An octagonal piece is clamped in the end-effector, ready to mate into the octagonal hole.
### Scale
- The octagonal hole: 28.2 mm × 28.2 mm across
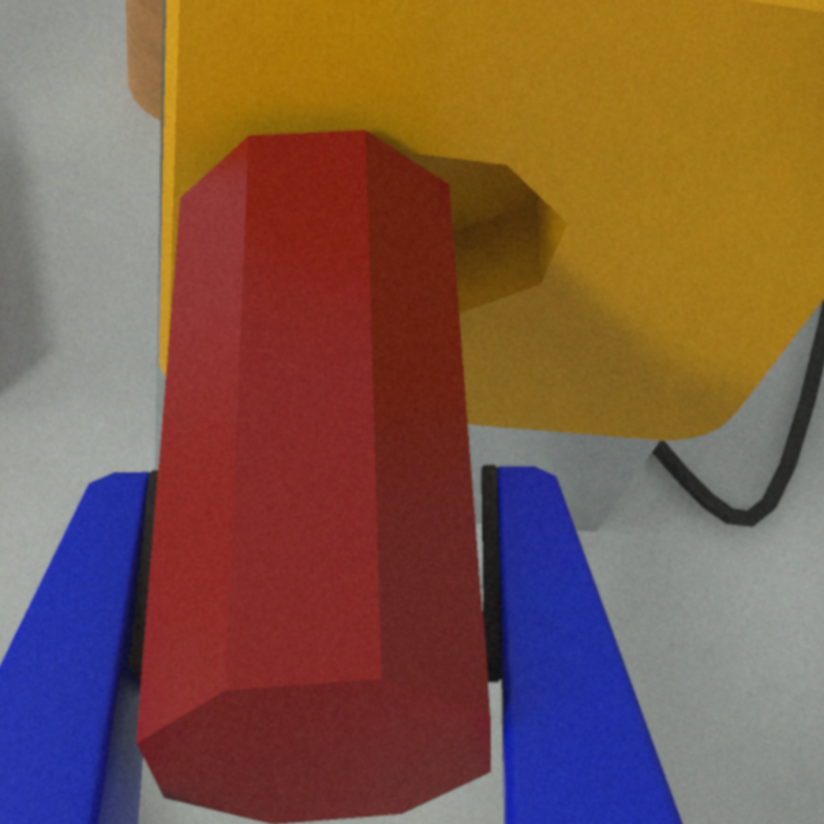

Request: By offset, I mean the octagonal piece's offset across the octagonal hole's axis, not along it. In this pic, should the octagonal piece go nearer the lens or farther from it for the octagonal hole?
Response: Farther

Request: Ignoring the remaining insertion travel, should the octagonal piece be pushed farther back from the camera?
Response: Yes.

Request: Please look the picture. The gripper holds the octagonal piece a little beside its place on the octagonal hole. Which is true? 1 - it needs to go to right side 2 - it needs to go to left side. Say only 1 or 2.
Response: 1

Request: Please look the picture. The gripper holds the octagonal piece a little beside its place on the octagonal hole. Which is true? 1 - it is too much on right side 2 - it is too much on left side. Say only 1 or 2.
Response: 2

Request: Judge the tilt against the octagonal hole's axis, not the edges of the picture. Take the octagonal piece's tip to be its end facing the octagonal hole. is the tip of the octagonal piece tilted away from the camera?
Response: yes

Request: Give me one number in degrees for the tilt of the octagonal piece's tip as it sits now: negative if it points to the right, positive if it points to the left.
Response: +3°

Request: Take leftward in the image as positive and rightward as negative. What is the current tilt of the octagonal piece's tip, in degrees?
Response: 3°

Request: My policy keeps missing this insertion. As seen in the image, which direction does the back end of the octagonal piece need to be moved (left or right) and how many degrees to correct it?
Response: Left, 3 degrees
